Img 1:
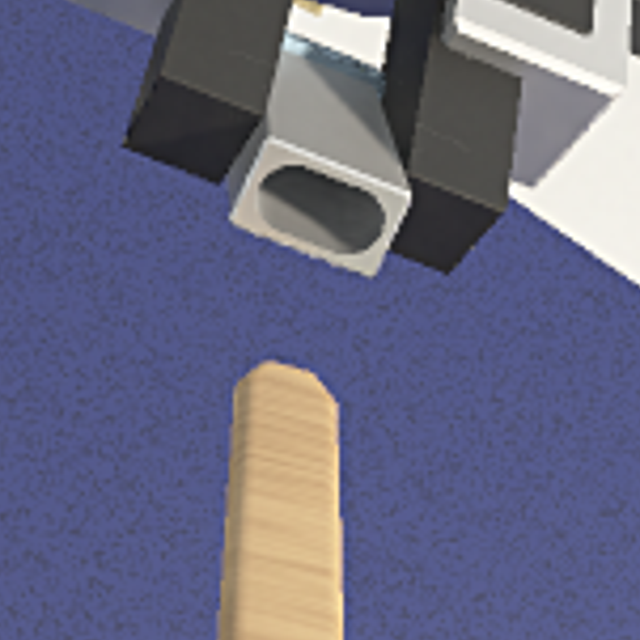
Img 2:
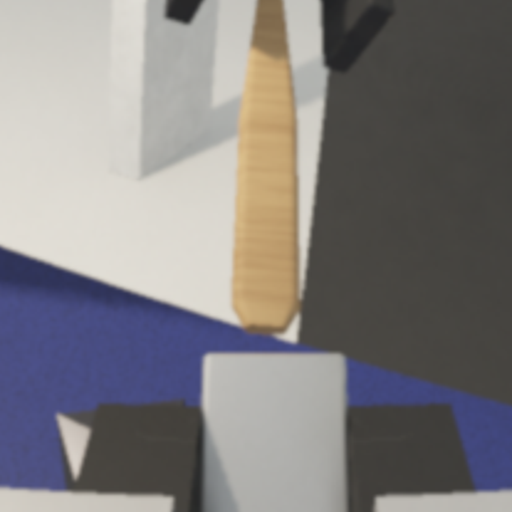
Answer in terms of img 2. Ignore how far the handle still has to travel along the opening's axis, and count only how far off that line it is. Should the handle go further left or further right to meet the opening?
right
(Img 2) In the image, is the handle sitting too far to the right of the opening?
No
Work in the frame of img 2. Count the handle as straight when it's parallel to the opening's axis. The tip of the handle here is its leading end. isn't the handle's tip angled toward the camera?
yes
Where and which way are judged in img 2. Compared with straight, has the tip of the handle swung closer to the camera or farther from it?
closer
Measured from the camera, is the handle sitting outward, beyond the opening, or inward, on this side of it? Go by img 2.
Outward
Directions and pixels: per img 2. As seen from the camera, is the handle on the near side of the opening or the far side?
far
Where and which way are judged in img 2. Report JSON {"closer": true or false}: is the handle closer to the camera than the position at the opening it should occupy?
{"closer": false}
